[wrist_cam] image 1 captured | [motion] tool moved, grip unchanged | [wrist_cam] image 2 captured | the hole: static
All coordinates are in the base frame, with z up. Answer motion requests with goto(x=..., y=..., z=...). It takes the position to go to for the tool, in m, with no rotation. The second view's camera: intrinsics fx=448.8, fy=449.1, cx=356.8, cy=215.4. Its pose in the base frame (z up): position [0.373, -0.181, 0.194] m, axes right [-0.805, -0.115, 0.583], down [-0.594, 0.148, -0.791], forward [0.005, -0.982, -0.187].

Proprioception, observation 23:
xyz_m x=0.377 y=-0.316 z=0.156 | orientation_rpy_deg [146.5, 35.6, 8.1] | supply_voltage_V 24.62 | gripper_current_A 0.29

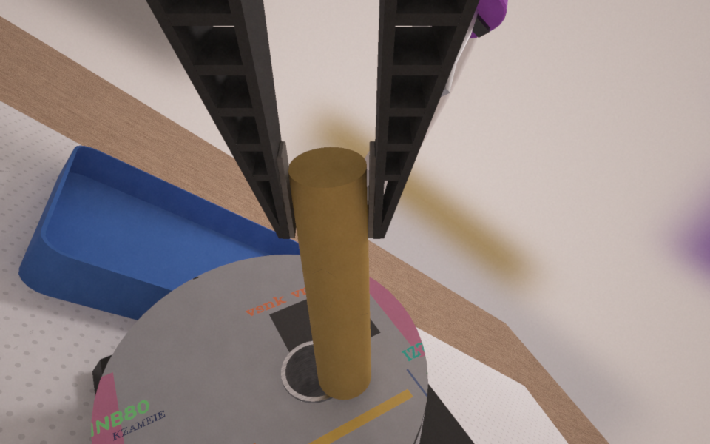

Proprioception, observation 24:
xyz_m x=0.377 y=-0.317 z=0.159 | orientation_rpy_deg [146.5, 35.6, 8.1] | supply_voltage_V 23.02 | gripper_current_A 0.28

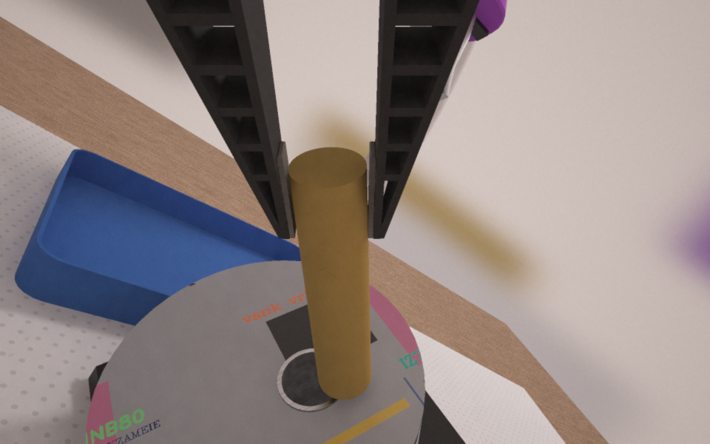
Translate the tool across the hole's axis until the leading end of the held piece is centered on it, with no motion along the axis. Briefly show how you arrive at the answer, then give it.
Now at x=0.377 y=-0.317 z=0.159
Move by x=0.011 y=0.001 z=-0.008
x: 0.377 + 0.011 = 0.388
y: -0.317 + 0.001 = -0.316
z: 0.159 - 0.008 = 0.151
=> goto(x=0.388, y=-0.316, z=0.151)
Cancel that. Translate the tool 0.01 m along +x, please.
goto(x=0.387, y=-0.317, z=0.159)
